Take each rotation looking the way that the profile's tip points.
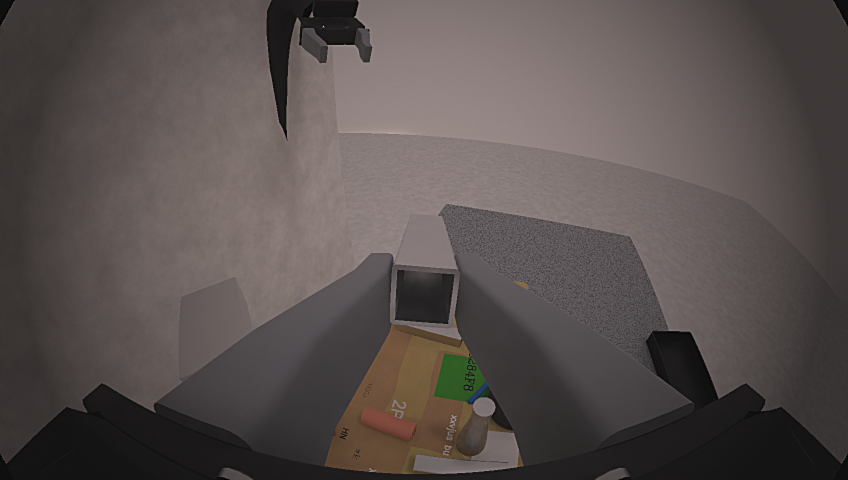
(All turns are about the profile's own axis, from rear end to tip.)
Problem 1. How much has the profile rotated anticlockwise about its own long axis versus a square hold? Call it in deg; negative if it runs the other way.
-5
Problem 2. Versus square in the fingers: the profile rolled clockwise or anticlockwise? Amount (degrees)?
clockwise, 5 degrees
